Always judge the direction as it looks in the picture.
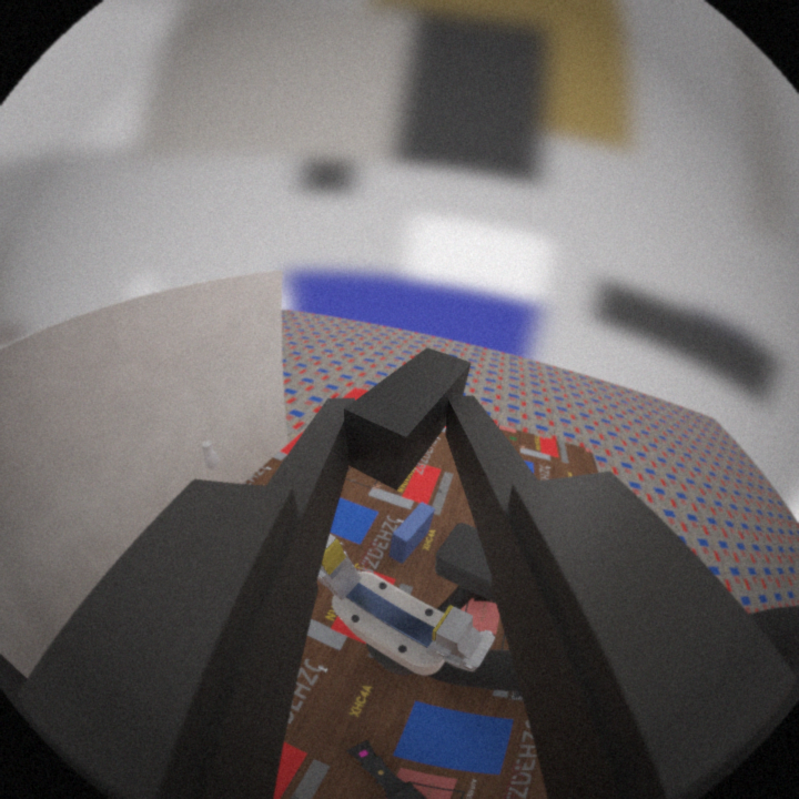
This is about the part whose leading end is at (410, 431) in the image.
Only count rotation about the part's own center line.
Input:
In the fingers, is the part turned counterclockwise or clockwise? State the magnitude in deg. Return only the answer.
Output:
Clockwise, 29.6°
